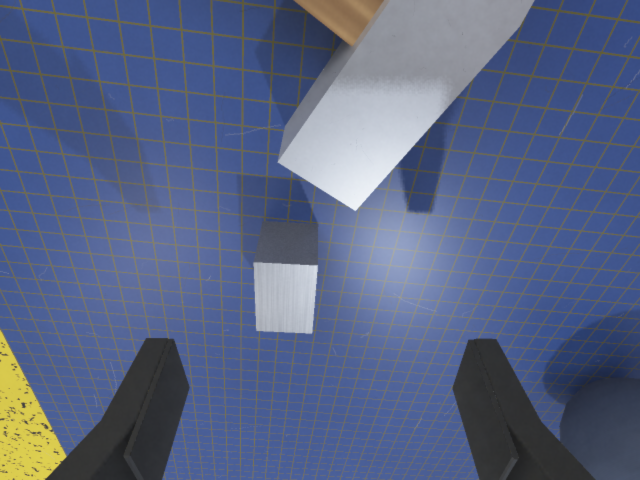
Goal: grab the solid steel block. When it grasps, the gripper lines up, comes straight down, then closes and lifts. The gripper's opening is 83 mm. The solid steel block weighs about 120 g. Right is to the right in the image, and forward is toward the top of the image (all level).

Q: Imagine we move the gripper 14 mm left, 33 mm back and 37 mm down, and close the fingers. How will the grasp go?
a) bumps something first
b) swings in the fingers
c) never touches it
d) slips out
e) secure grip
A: c

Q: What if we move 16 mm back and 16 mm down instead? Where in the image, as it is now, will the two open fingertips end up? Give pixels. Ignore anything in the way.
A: (204, 355) and (437, 355)
